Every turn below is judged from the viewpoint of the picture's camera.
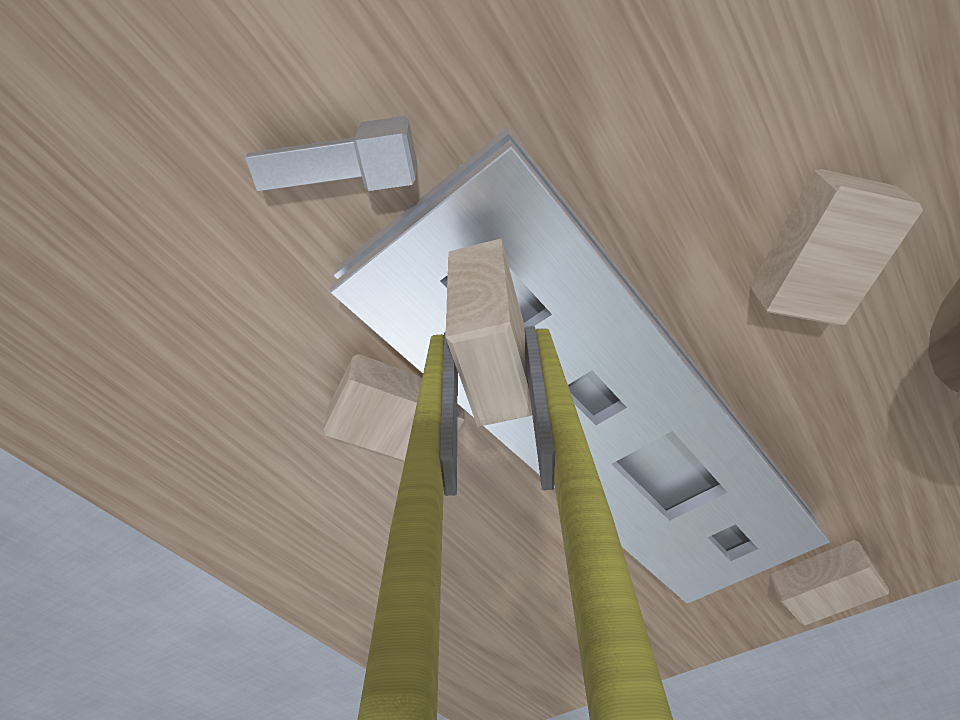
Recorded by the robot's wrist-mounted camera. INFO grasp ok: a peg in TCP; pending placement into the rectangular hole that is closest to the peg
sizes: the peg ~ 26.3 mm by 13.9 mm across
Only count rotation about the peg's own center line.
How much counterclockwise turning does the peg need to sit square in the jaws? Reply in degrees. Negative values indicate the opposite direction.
-11.3
